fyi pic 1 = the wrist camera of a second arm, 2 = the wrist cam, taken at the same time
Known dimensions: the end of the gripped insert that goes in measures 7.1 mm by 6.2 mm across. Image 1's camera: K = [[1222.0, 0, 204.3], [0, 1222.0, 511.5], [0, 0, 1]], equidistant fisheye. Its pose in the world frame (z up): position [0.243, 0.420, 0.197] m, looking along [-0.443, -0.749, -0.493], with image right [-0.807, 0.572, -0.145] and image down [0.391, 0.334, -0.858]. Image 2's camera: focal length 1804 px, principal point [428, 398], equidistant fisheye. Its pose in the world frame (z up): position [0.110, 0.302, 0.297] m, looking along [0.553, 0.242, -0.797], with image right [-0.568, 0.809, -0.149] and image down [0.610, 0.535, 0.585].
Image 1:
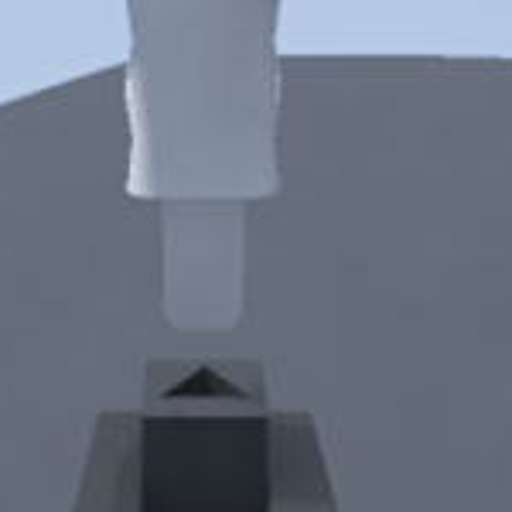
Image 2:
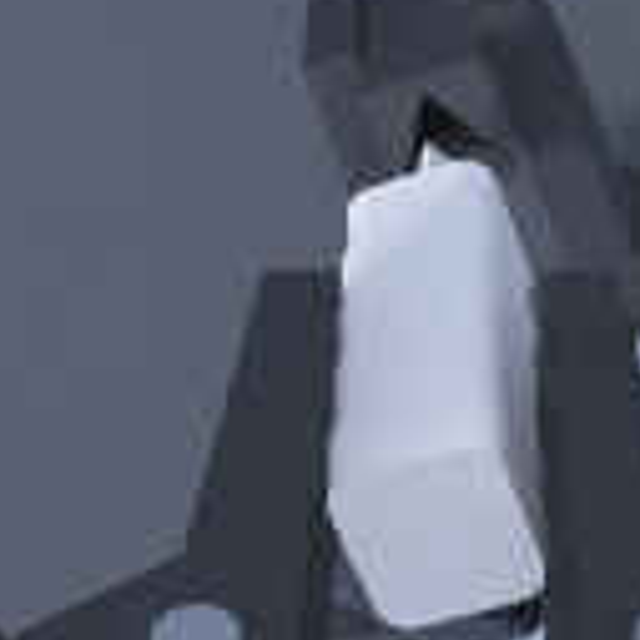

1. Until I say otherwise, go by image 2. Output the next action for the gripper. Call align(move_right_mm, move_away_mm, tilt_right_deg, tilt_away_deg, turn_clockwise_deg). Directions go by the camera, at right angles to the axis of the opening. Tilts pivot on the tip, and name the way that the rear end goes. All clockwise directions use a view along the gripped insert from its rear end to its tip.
align(0.0, -0.3, 0, 0, 0)
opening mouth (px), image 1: [204, 386]
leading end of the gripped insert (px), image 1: [203, 323]
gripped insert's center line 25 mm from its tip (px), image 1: [203, 55]
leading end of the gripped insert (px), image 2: [440, 171]
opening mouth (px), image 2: [441, 137]
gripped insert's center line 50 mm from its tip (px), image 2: [438, 514]
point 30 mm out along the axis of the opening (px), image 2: [440, 303]
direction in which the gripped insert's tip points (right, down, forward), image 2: [0.01, -0.56, 0.83]
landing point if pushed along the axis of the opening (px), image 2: [440, 140]
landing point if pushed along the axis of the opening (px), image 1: [203, 387]
